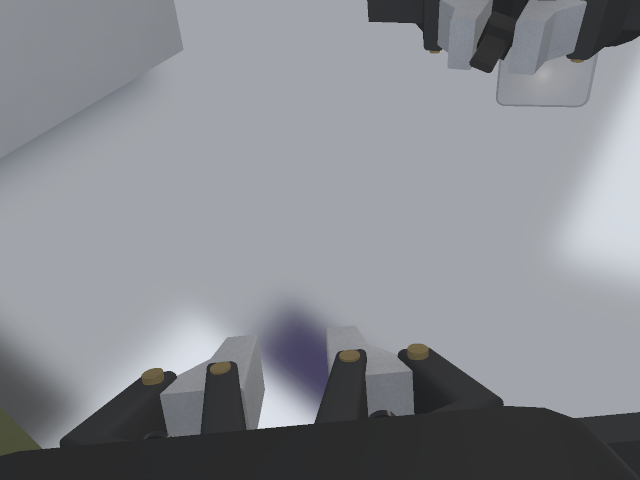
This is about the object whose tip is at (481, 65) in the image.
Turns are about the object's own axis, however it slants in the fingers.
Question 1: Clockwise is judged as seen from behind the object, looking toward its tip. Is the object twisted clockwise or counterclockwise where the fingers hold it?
Counterclockwise
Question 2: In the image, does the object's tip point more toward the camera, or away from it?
Toward
